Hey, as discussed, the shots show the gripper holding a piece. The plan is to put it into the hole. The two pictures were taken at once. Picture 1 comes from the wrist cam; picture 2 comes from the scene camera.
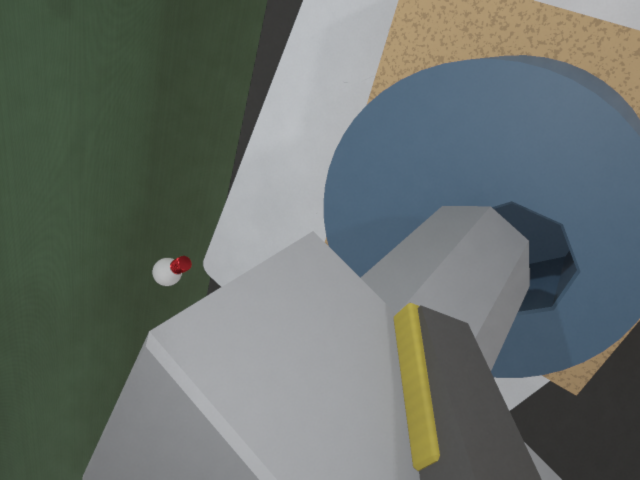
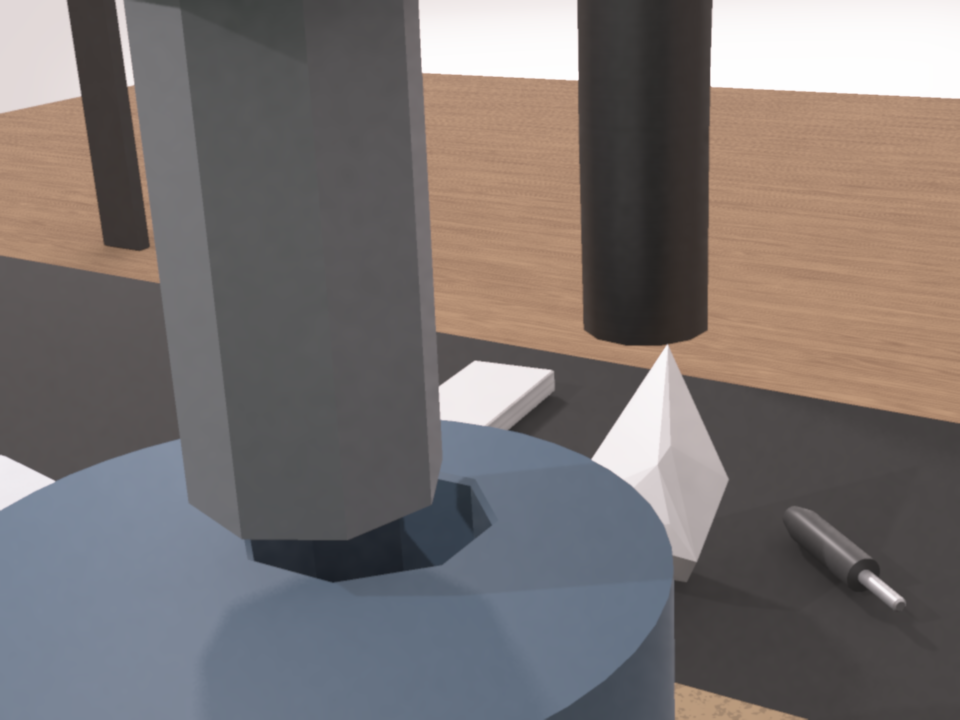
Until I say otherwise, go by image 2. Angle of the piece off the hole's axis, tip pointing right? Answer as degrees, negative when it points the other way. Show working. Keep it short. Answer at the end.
Tip at (318, 480)
50 mm back along its center line: (291, 173)
If it were straight, that would be at (286, 171)
The difference has a component of 4.6 px right
At about 6.89 px/mm, that's 4.6 / 6.89 = 0.7 mm
Its tail end leans asin(0.7 / 50) = 1° that way, so its tip points left
=> -1
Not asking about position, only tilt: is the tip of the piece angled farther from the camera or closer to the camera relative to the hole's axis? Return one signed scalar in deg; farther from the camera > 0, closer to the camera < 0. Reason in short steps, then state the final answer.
Tip at (318, 480)
50 mm back along its center line: (291, 173)
If it were straight, that would be at (286, 171)
The difference has a component of 2.6 px closer to the camera
At about 1.41 px/mm, that's 2.6 / 1.41 = 1.8 mm
Its tail end leans asin(1.8 / 50) = 2° that way, so its tip points farther from the camera
=> 2
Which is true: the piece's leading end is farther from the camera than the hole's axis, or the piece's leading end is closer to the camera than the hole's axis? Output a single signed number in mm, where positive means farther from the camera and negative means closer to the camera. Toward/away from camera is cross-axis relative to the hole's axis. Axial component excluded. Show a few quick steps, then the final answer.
Image 2: tip at (318, 480), hole at (367, 517)
Image 1: tip at (469, 259), hole at (507, 262)
Let g be the gap along the axis, d the offset away from image 2's camera, and s the offset to the right in image 2
s ≈ -7.2 mm
In image 2 it looks 6.5 mm out along the axis: 0.9 g + 0.44 d + 0.01 s = 6.5
In image 1 it looks -11.4 mm across the axis (right is positive): 0.8 d + 0.61 s = -11.4
Solving: g = 11.6 mm, d = -8.8 mm
=> -8.8
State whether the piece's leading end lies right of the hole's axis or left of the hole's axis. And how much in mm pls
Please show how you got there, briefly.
Tip at (318, 480), hole at (367, 517)
Gap along the axis ≈ 11.7 mm
Pushed straight in, it lands at (325, 546)
Its miss has a component of 44.1 px left
Scale that way ≈ 6.09 px/mm
Offset = 44.1 / 6.09 = 7.2 mm
=> 7.2 mm left
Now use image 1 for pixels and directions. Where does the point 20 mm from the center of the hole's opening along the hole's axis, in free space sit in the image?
(495, 285)
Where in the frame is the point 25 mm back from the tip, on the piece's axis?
(444, 291)
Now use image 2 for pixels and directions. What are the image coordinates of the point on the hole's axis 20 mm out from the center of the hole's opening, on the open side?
(357, 407)
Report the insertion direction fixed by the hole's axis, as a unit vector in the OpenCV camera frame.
[0.05, 0.94, 0.34]
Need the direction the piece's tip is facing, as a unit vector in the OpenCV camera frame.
[0.04, 0.93, 0.37]
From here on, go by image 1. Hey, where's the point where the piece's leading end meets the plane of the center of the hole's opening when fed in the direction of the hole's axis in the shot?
(477, 247)
